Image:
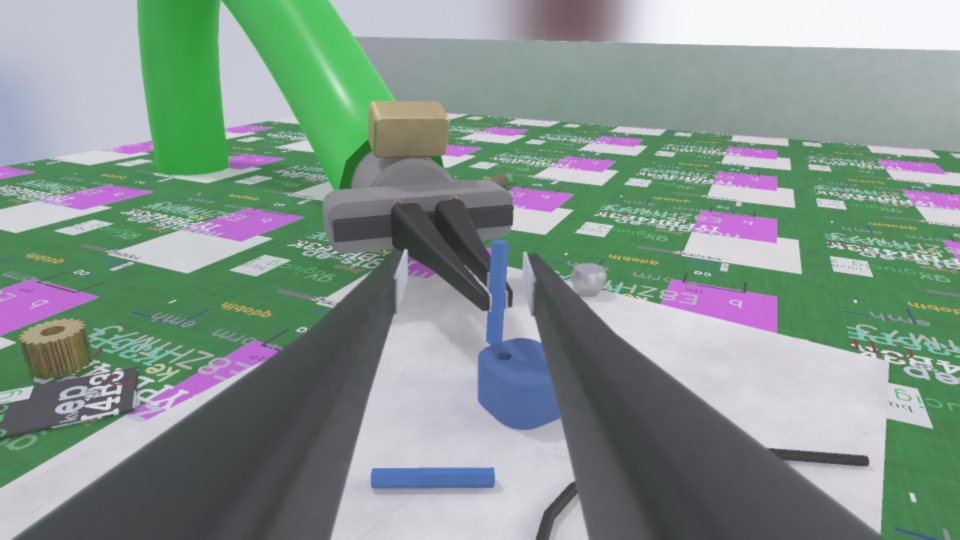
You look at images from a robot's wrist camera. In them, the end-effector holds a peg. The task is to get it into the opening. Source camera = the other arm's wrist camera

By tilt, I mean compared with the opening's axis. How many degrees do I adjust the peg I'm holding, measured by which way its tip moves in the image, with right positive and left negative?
2°

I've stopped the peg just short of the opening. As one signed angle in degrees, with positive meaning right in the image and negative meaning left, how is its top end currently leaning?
2°

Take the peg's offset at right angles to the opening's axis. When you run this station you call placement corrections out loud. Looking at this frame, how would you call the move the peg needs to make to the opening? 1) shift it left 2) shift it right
2

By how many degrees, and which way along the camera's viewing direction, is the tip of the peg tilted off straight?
8° toward the camera
